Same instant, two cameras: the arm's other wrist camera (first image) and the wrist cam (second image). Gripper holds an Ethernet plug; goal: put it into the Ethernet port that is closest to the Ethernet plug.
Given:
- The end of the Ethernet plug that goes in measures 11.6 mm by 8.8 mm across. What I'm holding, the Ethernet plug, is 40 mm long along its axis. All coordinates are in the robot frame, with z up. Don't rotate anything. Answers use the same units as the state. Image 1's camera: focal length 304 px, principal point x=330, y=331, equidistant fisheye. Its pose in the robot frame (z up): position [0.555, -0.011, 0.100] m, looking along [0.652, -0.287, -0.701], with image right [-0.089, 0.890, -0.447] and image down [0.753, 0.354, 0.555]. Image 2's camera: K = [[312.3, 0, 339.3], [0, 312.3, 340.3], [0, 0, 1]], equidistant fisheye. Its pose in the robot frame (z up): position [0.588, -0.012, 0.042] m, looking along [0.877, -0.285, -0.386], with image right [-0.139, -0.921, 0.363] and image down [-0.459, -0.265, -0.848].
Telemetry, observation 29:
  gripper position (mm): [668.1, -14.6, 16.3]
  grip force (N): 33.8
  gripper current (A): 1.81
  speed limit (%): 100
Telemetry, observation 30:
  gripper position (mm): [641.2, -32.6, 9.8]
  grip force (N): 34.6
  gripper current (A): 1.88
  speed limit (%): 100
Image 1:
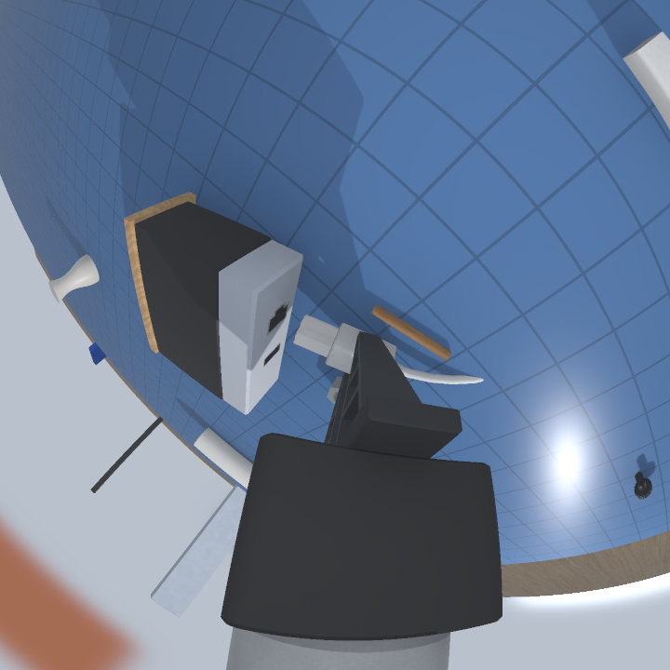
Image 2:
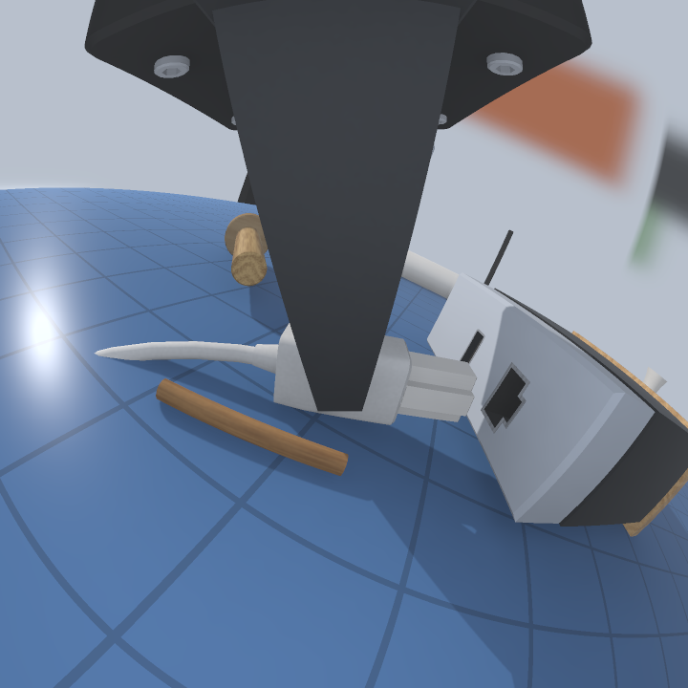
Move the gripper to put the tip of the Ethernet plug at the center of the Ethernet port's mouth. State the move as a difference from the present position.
[-3.5, -8.5, 2.9]
